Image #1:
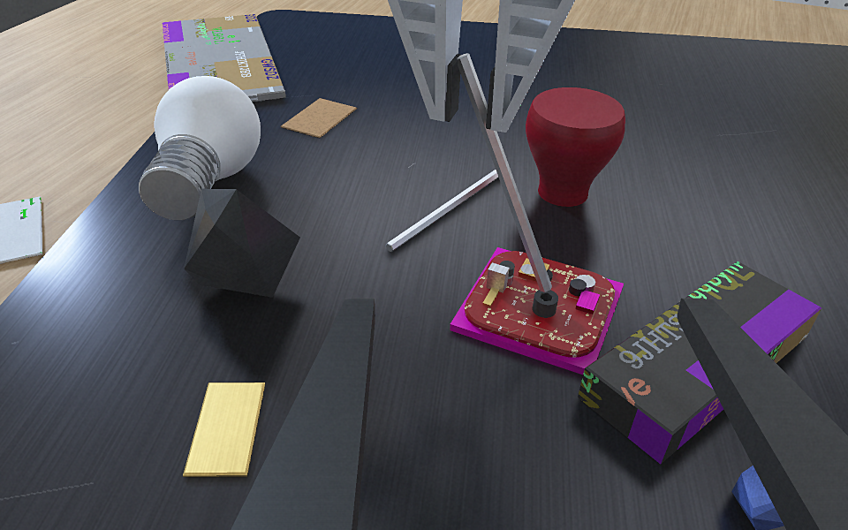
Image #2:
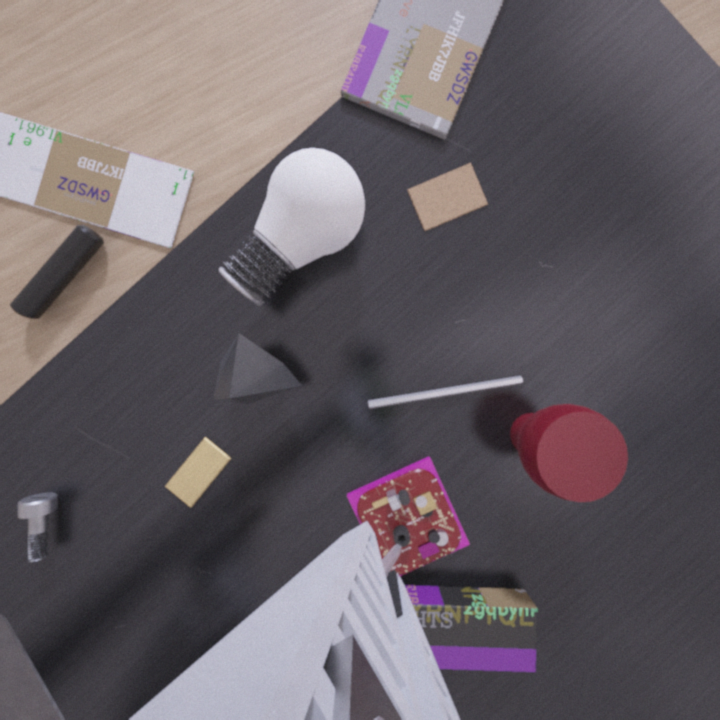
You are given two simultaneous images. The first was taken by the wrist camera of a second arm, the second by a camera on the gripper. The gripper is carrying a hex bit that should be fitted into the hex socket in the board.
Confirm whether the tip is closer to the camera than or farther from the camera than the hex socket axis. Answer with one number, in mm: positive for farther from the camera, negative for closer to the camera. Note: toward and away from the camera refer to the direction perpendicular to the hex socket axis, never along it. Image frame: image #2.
1

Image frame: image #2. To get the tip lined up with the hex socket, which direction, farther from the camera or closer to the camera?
closer

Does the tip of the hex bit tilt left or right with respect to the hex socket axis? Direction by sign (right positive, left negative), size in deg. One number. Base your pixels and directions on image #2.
5

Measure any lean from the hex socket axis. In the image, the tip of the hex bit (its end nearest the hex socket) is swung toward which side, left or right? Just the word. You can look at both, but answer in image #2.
right

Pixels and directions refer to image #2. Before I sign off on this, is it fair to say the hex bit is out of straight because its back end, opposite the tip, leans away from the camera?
No

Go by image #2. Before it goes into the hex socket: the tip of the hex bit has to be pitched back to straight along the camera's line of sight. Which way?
Toward the lens

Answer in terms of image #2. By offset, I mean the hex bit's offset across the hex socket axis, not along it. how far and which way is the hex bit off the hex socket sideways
3 mm left

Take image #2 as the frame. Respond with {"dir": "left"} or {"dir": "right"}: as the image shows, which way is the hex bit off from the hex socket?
{"dir": "left"}
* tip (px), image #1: (546, 289)
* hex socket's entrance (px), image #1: (546, 296)
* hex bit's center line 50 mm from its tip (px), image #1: (499, 160)
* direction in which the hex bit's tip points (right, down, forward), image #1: [0.37, 0.83, 0.42]
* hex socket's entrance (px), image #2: (402, 539)
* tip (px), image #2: (397, 548)
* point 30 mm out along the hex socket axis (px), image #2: (409, 577)
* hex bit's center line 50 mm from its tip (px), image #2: (386, 563)
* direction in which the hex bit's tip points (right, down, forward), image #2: [0.17, 0.40, 0.90]
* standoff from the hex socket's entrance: 6 mm
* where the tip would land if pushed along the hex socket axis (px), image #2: (396, 541)
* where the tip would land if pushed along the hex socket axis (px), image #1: (544, 302)

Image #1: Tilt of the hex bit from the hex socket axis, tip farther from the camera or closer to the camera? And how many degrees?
closer, 6°

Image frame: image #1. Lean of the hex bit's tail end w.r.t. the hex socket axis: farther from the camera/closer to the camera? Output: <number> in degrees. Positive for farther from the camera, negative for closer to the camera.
6
